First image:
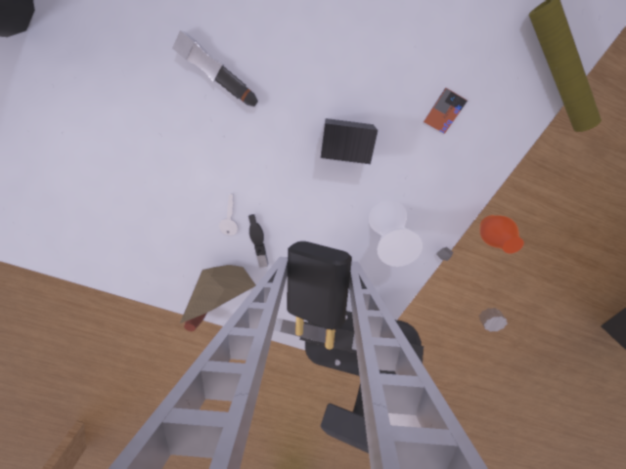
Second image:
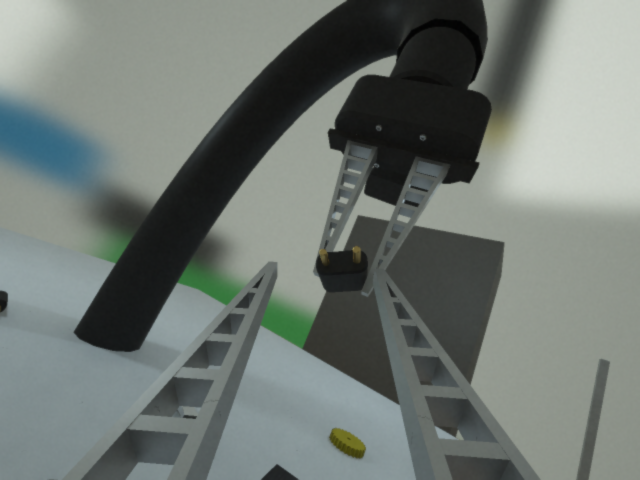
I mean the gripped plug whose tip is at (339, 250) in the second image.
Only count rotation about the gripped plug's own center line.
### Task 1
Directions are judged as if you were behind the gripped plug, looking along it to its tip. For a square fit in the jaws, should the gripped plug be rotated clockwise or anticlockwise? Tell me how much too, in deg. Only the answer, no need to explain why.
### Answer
26.7 deg anticlockwise
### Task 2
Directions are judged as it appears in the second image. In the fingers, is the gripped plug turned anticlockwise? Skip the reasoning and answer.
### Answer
Yes
